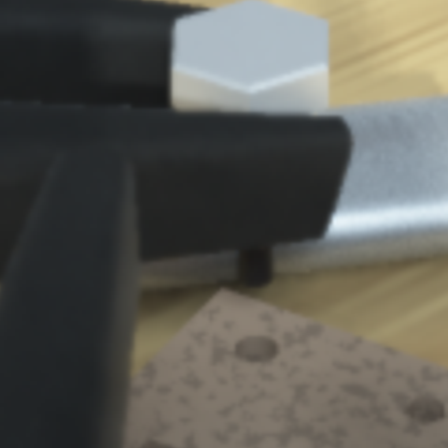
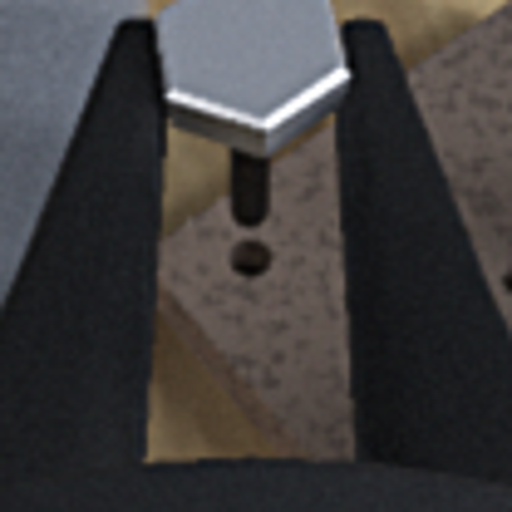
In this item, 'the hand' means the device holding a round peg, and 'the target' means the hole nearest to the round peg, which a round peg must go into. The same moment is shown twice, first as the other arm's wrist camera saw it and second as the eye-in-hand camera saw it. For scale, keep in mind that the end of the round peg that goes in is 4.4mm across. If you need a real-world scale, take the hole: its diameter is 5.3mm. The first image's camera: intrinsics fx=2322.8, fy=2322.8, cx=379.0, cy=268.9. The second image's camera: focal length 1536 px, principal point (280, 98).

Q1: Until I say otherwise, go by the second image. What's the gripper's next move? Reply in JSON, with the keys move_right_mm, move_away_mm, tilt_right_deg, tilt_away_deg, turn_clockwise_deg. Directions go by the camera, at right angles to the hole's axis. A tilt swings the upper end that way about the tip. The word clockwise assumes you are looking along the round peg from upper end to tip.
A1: {"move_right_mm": 0.0, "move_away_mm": 0.0, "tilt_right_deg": 0, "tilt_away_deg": 0, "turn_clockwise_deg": 0}
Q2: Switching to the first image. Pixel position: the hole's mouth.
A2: (256, 348)
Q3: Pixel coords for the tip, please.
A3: (255, 276)
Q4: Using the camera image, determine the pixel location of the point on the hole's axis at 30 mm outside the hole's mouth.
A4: (253, 140)
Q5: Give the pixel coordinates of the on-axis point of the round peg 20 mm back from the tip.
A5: (252, 133)
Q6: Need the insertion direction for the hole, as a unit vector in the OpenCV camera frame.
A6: [-0.02, 0.80, 0.60]
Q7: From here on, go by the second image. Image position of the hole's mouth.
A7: (250, 257)
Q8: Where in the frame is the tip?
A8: (249, 210)
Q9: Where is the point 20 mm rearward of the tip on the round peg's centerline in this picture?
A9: (250, 111)
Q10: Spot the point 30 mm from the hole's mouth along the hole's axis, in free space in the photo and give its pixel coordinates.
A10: (249, 116)
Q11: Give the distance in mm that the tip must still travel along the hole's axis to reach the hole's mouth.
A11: 10.9 mm
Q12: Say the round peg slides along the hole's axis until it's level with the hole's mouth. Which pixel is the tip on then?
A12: (250, 257)
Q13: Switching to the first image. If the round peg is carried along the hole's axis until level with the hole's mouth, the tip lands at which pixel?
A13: (256, 348)
